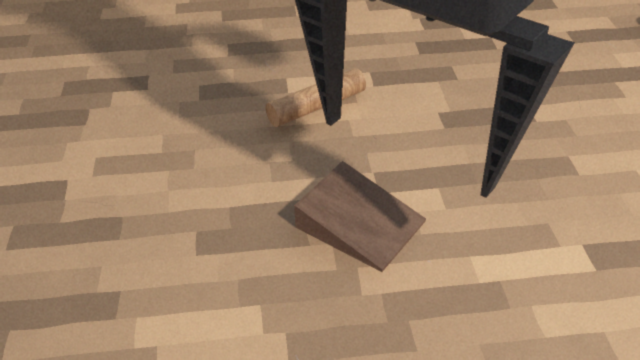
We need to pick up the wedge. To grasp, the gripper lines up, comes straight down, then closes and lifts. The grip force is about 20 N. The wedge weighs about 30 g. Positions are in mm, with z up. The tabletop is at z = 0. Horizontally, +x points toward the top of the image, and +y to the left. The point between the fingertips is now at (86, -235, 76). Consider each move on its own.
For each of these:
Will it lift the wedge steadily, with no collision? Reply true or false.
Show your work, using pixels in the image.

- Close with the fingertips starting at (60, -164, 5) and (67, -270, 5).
Open fingertips: (291, 266) and (454, 257)
Their height above the table: 5 mm
Way in: clear.
The fingers overlap it by 2 mm from their tips.
They meet a corner or a slope.
That's too steep for friction to hold.
Answer: false

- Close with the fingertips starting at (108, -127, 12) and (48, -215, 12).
Open fingertips: (239, 207) and (372, 272)
Their height above the table: 12 mm
Way in: clear.
Between the pads: nothing. They close 8 mm to the side of it.
Answer: false
